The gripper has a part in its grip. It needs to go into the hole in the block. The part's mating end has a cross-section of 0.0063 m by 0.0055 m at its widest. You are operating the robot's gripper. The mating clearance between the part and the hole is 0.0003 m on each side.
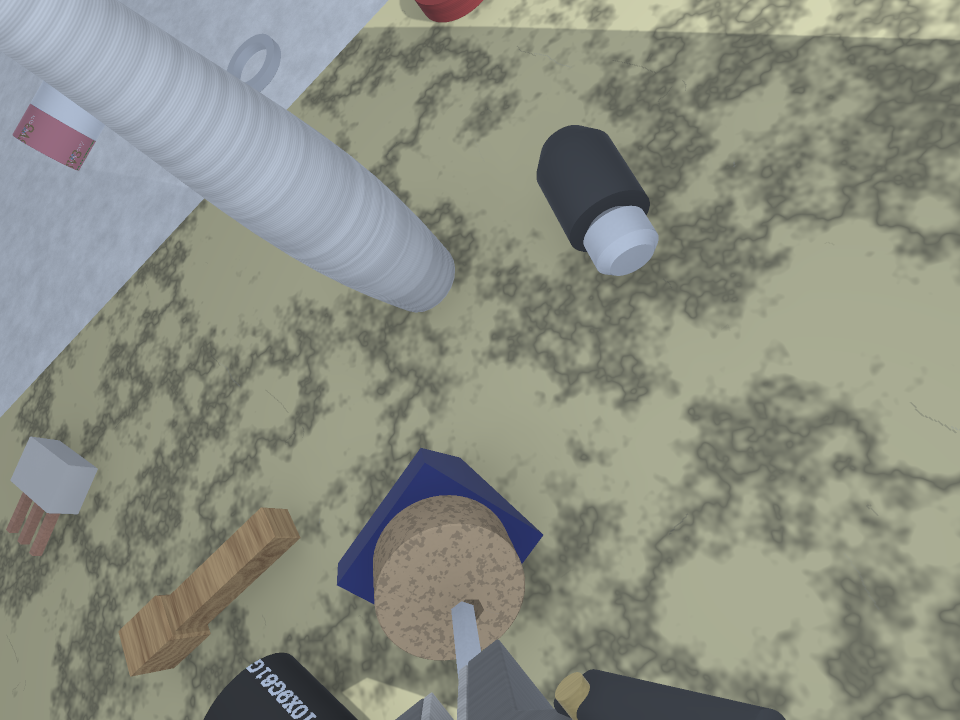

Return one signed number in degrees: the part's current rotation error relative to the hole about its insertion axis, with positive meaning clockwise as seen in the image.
17

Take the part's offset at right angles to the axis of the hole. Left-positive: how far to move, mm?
-2 mm

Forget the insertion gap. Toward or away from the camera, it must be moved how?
Away from the camera

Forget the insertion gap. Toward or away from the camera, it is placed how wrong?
Too much toward the camera

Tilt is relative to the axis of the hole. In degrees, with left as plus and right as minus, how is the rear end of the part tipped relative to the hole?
+4°

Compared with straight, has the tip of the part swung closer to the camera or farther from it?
farther
